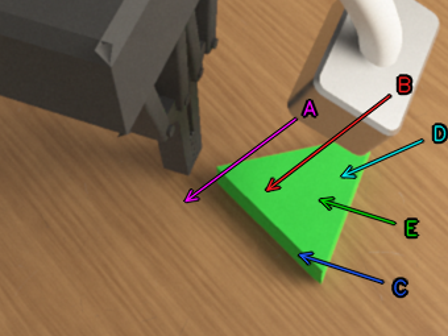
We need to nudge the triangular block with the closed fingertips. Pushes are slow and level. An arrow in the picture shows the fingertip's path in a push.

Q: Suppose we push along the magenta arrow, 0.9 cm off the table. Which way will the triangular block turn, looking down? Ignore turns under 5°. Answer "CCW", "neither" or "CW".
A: CCW
